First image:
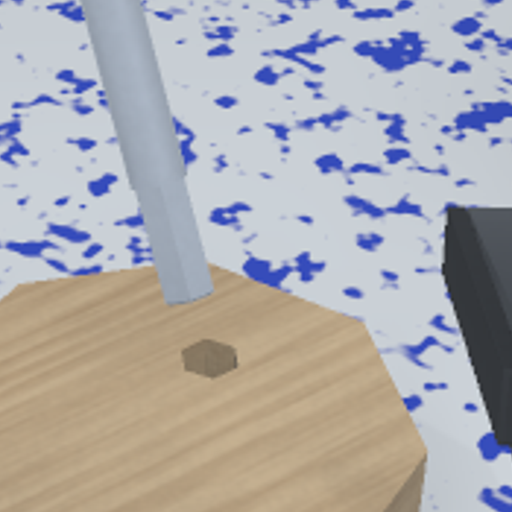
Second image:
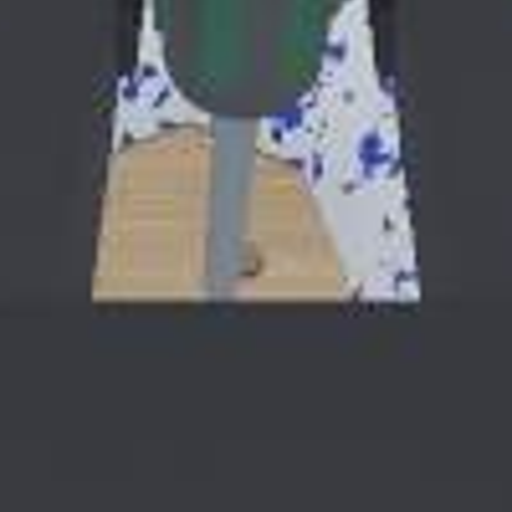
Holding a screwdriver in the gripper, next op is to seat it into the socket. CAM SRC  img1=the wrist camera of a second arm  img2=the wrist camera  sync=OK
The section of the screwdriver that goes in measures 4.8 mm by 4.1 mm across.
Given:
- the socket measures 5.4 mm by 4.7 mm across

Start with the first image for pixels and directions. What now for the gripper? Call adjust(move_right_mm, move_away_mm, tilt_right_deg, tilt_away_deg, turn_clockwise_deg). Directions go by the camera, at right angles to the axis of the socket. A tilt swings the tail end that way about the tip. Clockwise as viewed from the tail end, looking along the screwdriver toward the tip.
adjust(1.8, 3.2, 16, -26, 0)
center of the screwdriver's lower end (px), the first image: x=190, y=297
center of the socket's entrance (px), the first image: x=209, y=358
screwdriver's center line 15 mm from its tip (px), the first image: x=143, y=123
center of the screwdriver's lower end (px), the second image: x=220, y=287
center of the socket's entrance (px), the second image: x=246, y=261
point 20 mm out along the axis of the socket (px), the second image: x=247, y=293
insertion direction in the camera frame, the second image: [-0.01, 0.00, 1.00]
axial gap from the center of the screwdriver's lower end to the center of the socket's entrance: 9.4 mm
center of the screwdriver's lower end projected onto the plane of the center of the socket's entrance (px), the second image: x=221, y=272
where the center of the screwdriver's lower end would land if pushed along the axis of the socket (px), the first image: x=187, y=382
